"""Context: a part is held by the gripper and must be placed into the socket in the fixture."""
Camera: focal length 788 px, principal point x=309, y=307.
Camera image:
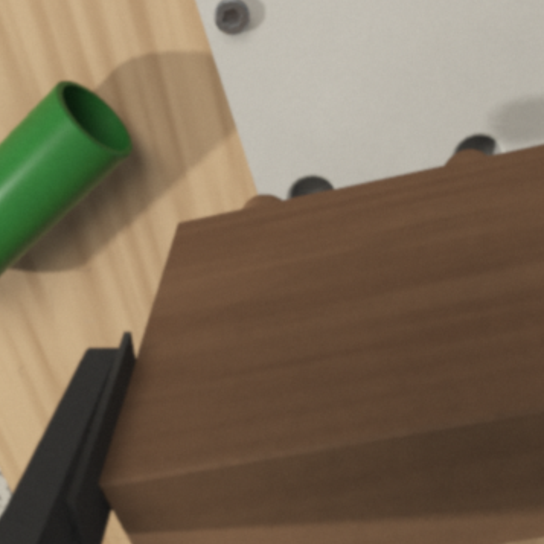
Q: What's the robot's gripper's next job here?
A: Swing the part's back end 2.2° to the far side, pivoting on its leading end. Move the part 6 mm right and 12 mm to the far side. Then slide it straight in.

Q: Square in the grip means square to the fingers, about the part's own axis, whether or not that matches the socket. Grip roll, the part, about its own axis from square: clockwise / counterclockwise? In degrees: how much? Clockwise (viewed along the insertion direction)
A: counterclockwise, 12.4°
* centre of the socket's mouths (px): x=394, y=179
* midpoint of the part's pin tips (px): x=365, y=194
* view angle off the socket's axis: 27.0°
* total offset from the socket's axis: 14 mm
